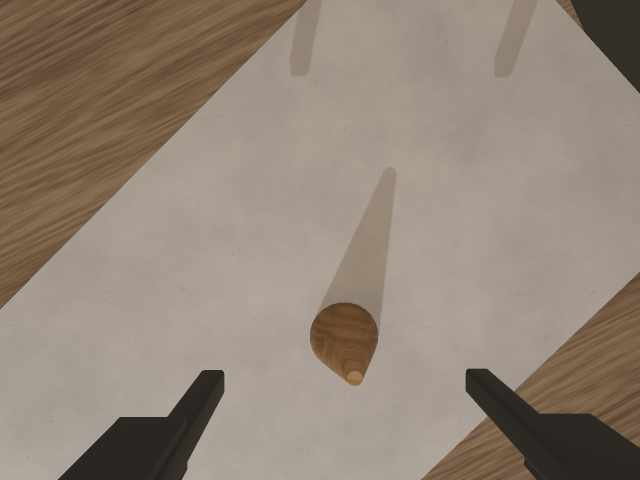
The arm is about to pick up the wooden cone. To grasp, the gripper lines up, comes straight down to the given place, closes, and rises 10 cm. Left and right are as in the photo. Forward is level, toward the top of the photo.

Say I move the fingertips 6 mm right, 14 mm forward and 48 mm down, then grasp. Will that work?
No.

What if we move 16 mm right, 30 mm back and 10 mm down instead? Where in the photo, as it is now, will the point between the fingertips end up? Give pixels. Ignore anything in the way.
(378, 435)

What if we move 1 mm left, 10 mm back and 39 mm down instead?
(337, 366)

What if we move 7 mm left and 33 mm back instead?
(327, 458)

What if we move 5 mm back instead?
(345, 390)

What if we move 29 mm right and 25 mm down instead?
(399, 357)

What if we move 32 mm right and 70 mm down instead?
(388, 329)

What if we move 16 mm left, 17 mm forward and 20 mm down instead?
(307, 325)

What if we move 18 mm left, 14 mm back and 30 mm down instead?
(304, 380)
